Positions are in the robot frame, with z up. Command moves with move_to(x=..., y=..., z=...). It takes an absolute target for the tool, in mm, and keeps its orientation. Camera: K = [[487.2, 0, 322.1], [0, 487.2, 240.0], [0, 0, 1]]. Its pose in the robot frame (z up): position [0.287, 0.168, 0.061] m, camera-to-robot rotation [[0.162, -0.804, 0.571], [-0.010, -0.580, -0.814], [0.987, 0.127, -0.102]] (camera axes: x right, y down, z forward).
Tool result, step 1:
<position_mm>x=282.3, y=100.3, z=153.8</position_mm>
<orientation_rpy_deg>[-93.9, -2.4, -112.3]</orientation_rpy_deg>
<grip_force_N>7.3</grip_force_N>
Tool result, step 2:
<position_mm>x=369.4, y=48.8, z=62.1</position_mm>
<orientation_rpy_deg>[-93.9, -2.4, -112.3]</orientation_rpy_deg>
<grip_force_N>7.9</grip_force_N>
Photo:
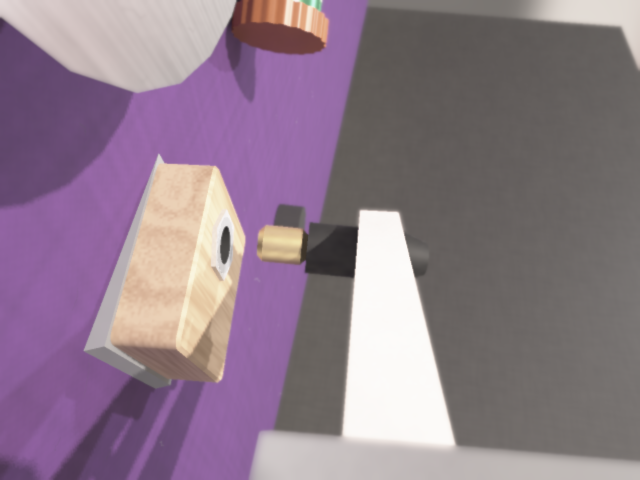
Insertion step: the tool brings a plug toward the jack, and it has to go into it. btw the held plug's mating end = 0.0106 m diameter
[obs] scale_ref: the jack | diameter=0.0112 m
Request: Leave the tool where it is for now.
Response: move_to(x=369.4, y=48.8, z=62.1)

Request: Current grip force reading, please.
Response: 7.9 N

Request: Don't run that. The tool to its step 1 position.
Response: move_to(x=282.3, y=100.3, z=153.8)

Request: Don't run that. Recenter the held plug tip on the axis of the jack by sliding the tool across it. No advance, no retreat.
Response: move_to(x=368.0, y=48.7, z=62.2)
